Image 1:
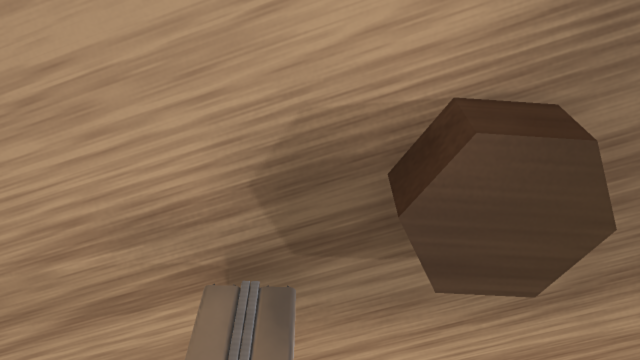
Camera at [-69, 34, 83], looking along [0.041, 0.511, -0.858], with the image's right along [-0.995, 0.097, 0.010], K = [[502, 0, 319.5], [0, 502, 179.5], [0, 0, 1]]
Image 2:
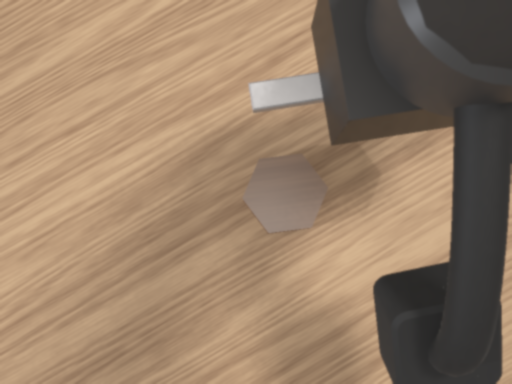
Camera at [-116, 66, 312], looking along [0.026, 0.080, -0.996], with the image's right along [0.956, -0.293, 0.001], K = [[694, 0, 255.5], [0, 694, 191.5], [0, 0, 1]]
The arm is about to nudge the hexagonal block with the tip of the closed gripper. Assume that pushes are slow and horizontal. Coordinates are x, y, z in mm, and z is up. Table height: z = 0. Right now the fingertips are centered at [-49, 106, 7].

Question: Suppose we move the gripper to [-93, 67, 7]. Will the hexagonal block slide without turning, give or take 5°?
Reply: No
